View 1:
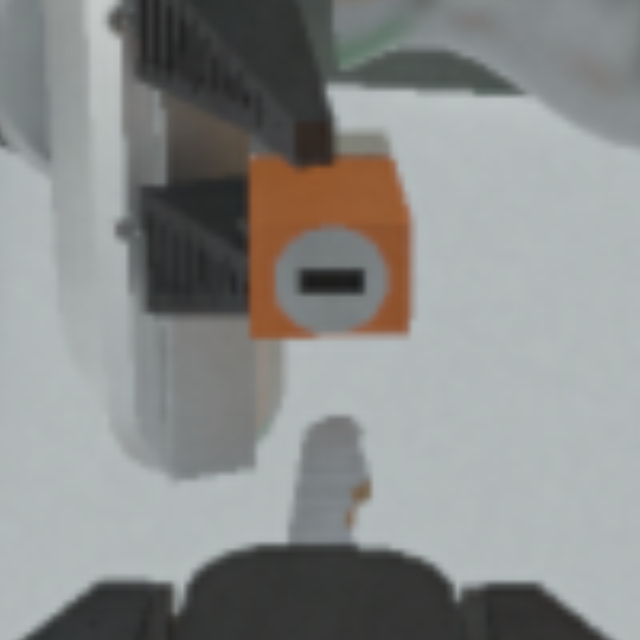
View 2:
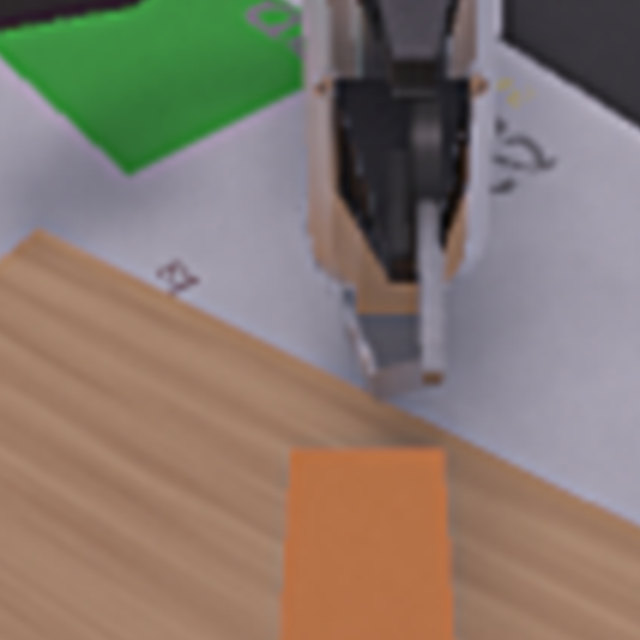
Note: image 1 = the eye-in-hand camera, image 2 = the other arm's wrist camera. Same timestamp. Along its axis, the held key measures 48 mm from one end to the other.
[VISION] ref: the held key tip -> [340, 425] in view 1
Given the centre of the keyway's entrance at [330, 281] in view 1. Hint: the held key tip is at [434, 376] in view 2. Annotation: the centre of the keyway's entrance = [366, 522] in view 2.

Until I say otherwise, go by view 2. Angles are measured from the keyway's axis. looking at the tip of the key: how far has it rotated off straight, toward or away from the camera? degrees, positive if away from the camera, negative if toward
+6°
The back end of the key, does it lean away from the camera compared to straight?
No
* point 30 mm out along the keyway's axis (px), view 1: [344, 395]
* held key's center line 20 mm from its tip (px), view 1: [329, 526]
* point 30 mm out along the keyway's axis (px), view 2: [366, 330]
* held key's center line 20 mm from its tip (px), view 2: [428, 256]
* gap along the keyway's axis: 22.0 mm
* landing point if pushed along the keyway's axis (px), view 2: [442, 522]
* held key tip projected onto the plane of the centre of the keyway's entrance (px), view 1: [331, 339]
